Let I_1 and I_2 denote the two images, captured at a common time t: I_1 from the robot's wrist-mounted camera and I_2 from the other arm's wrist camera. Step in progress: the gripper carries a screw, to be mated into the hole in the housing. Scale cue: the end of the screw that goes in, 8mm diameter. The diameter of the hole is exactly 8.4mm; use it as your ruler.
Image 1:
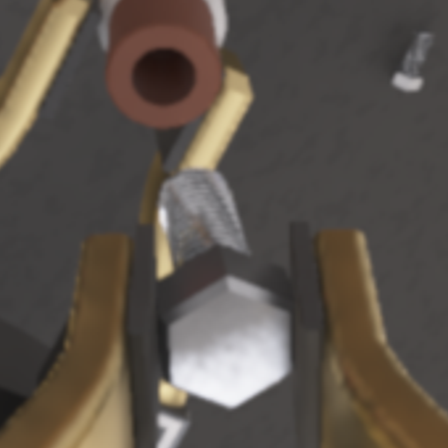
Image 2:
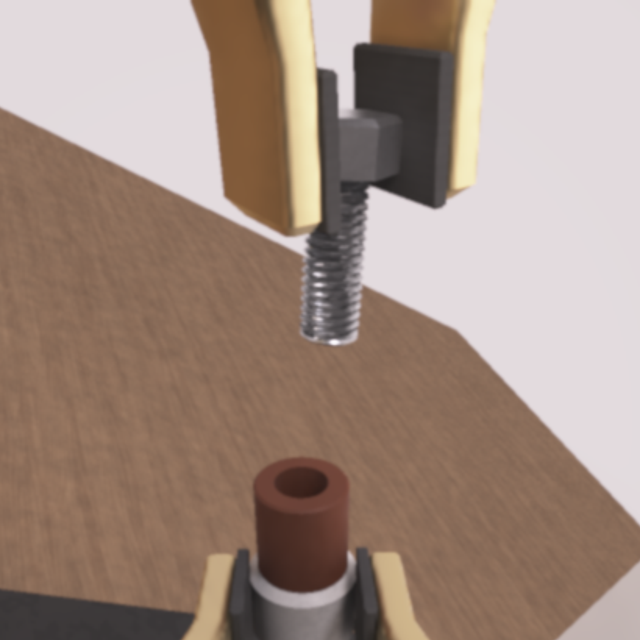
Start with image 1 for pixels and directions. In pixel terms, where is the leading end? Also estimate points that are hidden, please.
(194, 196)
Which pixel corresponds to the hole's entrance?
(163, 76)
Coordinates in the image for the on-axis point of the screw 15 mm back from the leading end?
(212, 270)
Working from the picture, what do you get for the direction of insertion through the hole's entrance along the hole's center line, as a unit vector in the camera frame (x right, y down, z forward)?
[-0.05, -0.39, 0.92]
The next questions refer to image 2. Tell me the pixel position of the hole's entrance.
(301, 482)
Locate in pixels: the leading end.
(328, 335)
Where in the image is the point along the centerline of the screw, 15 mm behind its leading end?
(336, 223)
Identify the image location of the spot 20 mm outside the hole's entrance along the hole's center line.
(299, 364)
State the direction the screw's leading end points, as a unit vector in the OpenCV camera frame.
[-0.03, 0.88, 0.47]
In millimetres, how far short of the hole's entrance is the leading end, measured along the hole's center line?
24.9 mm
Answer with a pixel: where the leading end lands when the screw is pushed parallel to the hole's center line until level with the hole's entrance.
(327, 486)
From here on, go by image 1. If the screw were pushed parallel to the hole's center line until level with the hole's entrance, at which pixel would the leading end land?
(187, 97)
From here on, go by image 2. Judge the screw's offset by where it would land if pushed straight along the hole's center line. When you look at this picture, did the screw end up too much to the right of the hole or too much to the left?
right
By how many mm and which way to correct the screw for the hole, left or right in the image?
4.0 mm left
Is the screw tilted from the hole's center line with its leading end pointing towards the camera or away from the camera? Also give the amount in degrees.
3° towards
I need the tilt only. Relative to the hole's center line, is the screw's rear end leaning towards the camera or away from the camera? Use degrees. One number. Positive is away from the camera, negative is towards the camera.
3
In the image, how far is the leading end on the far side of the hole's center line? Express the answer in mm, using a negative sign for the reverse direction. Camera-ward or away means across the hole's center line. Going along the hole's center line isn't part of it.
-1.2
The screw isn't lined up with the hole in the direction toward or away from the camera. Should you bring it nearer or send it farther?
Farther
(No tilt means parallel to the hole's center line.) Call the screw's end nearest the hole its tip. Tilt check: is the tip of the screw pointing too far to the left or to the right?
left
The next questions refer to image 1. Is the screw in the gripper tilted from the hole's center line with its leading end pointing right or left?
left
